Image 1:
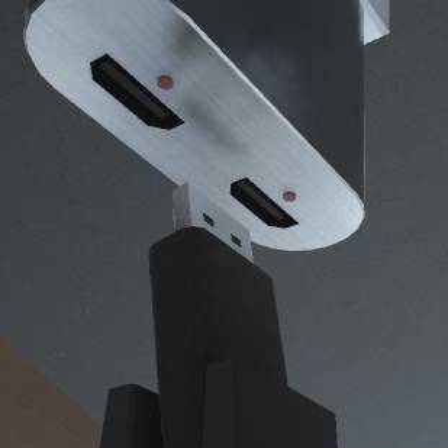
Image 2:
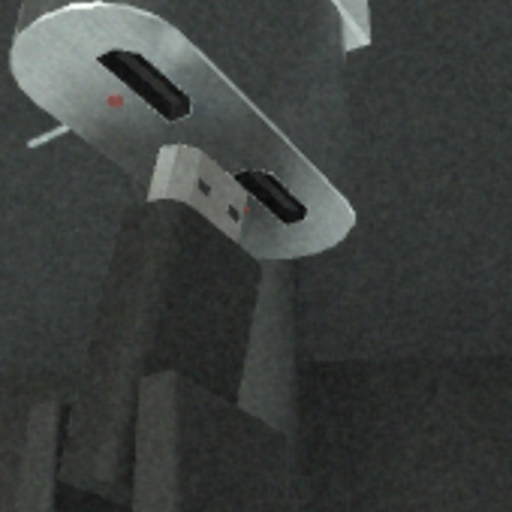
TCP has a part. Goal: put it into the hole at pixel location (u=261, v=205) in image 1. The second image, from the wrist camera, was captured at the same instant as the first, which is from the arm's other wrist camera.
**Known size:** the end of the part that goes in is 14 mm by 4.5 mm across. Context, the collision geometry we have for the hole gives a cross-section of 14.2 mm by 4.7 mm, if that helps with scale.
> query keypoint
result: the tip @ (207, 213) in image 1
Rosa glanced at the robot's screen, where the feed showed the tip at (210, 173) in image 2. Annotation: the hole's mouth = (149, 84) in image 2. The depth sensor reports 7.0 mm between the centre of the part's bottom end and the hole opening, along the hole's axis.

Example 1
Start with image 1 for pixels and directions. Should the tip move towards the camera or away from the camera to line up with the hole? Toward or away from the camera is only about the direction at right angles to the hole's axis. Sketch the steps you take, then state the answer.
Image 1: tip at (207, 213), hole at (261, 205)
Image 2: tip at (210, 173), hole at (149, 84)
Let g be the gap along the axis, d the offset away from image 1's camera, and s the offset to the right in image 1
s ≈ -7.9 mm
In image 1 it looks 1.4 mm out along the axis: 0.83 g + 0.56 d + 0.02 s = 1.4
In image 2 it looks 10.0 mm out along the axis: 0.76 g - 0.65 d + 0.03 s = 10.0
Solving: g = 7.0 mm, d = -7.6 mm
=> away

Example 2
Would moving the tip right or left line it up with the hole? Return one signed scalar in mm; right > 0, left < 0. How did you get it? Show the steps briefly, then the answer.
Tip at (207, 213), hole at (261, 205)
Gap along the axis ≈ 7.0 mm
Pushed straight in, it lands at (209, 171)
Its miss has a component of 53.4 px left
Scale that way ≈ 6.73 px/mm
Offset = 53.4 / 6.73 = 7.9 mm
=> +7.9

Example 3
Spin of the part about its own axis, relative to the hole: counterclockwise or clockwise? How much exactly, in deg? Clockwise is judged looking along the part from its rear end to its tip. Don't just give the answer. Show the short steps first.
Across its tip, its midline runs from (194, 220) to (219, 205)
Matched to the hole, that would run from (194, 220) to (219, 205)
So it's rolled about 0°
=> 0°

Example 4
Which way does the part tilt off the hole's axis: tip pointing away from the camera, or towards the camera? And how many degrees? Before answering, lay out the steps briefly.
If it were straight, the part would be seen about 57° from end-on
It's seen about 51° from end-on
Its rear end leans 57 - 51 = 6° towards the camera, so its tip points away from the camera
=> 6° away
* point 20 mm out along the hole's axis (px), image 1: (256, 323)
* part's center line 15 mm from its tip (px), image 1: (217, 302)
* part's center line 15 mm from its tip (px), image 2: (185, 285)
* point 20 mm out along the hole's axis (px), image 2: (135, 226)
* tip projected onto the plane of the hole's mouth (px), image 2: (213, 127)
